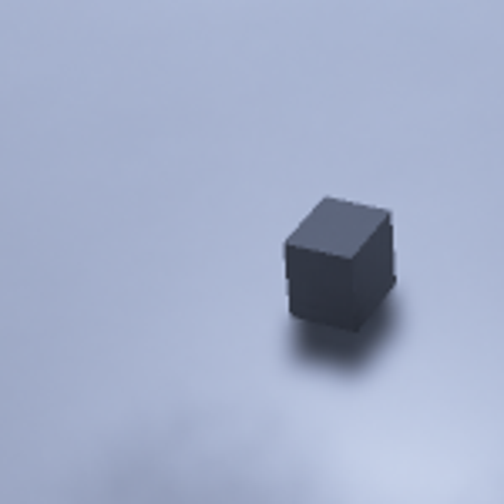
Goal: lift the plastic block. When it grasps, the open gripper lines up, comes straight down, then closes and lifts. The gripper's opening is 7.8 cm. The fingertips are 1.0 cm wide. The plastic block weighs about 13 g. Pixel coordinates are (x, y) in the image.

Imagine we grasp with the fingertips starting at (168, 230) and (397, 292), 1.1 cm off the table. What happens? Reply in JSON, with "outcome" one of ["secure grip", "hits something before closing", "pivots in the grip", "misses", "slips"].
{"outcome": "secure grip"}
